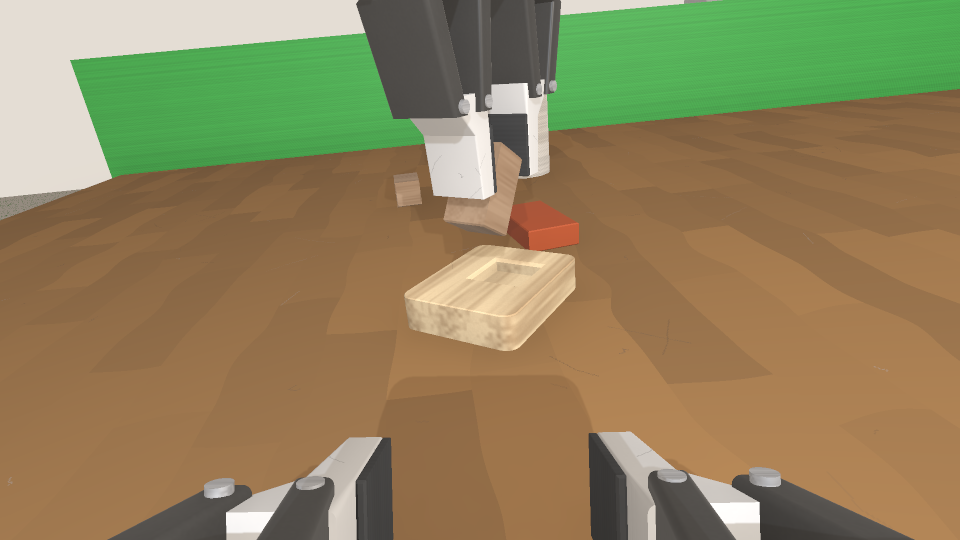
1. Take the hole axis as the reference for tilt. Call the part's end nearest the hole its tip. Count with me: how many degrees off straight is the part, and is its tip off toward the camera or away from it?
26 degrees, toward the camera.
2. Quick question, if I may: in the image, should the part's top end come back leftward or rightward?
It should come back 17° leftward.
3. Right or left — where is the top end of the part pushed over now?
It is pushed over to the right.
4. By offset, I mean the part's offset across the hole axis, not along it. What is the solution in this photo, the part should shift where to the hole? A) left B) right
B
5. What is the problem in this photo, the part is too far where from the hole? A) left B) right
A
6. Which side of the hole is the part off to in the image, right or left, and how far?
Left, 12 mm
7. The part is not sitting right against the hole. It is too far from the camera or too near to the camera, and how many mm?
Too near to the camera, by 11 mm.
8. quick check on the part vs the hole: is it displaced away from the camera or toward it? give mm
toward the camera, 11 mm
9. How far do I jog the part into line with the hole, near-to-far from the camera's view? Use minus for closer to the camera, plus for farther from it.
+11 mm
